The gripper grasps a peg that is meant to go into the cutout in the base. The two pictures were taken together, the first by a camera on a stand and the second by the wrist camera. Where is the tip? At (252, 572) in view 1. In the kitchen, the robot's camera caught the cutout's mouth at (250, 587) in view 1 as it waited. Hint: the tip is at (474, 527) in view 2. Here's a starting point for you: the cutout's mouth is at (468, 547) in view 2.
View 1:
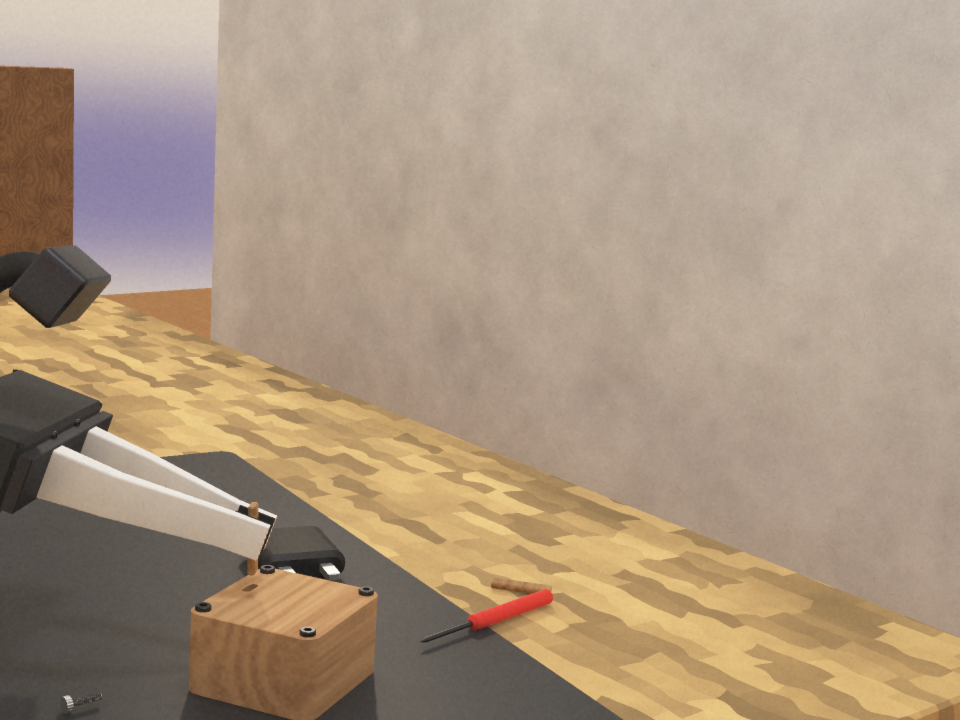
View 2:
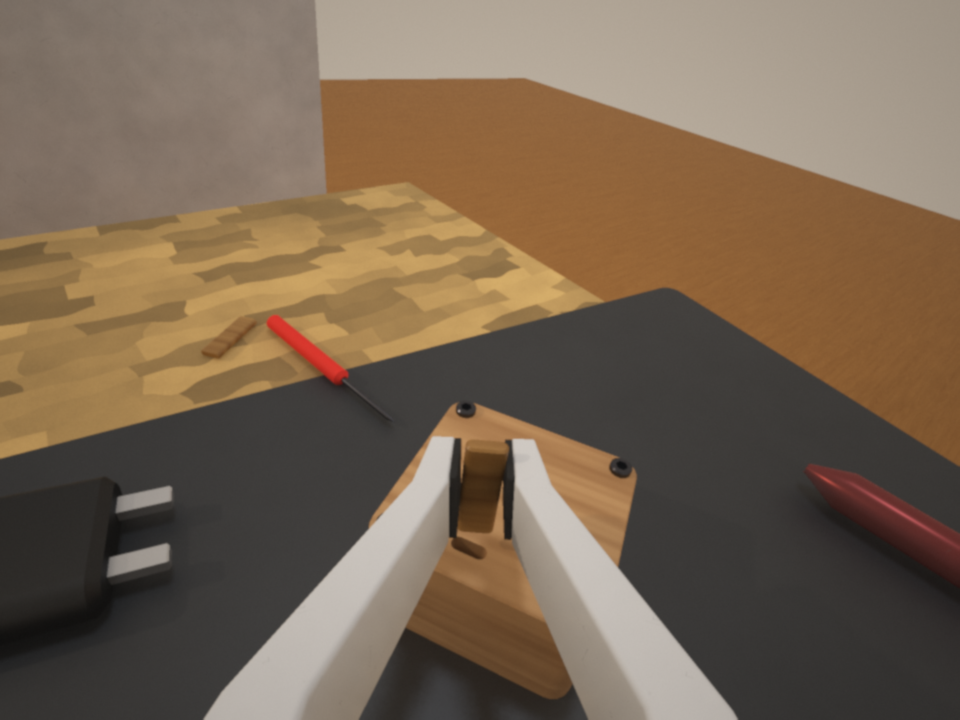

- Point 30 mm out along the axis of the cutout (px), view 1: (252, 523)
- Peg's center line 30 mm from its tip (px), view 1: (253, 506)
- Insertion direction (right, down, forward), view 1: [-0.06, 0.97, 0.22]
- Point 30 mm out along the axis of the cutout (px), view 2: (483, 471)
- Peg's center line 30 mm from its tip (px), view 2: (487, 448)
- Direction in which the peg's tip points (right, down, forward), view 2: [-0.09, 0.77, 0.63]
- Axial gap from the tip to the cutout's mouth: 7.6 mm
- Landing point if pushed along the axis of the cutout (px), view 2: (471, 544)
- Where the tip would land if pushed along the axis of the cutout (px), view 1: (252, 588)
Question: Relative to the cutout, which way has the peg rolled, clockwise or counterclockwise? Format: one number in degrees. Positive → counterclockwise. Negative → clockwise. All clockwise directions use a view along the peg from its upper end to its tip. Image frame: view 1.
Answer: 21
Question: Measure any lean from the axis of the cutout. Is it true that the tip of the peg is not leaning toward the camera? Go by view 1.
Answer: No
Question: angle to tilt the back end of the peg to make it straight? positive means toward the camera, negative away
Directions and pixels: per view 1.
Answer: +2°
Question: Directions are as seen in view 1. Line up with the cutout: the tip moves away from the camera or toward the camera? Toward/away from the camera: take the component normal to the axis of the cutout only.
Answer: Away
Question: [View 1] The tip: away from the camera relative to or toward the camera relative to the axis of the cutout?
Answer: Toward
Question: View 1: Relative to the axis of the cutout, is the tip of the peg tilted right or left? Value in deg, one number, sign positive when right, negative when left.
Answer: 1
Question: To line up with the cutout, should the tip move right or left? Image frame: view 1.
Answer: Left
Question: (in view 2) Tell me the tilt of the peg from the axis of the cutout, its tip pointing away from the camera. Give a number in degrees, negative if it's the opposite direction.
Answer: 2
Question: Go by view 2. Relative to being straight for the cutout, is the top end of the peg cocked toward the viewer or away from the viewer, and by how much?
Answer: Toward the viewer, 2°
